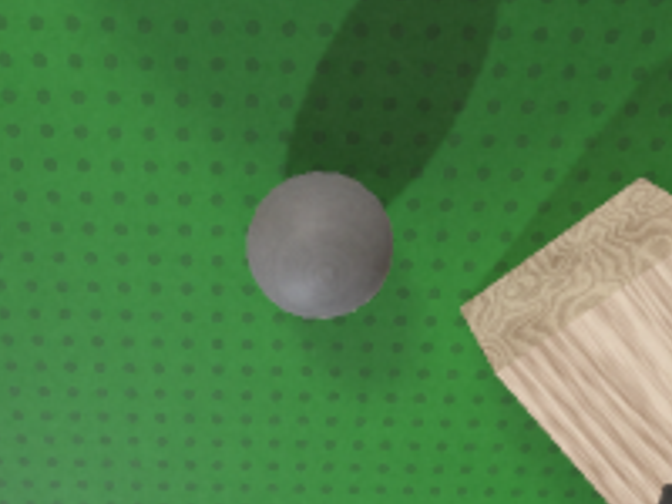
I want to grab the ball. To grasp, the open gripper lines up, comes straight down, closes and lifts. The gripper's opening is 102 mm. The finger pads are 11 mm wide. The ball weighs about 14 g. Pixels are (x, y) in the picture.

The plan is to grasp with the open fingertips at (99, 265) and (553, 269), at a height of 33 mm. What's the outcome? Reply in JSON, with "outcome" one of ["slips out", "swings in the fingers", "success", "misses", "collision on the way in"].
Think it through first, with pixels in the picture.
Way in: clear.
The fingers overlap it by 3 mm from their tips.
They meet a corner or a slope.
That's too steep for friction to hold.
Answer: {"outcome": "slips out"}
